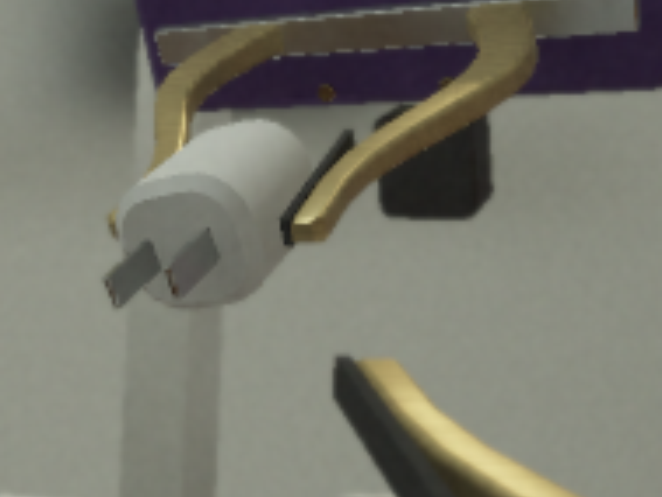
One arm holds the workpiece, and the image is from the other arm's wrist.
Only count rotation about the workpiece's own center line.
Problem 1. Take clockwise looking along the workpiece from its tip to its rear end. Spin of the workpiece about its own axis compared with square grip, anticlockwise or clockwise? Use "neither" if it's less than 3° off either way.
Anticlockwise

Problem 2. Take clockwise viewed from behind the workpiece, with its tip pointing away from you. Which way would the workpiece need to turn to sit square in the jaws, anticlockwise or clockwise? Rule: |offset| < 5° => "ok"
Anticlockwise

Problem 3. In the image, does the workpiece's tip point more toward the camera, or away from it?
Toward

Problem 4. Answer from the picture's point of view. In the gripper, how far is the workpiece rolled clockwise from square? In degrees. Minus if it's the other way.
-11
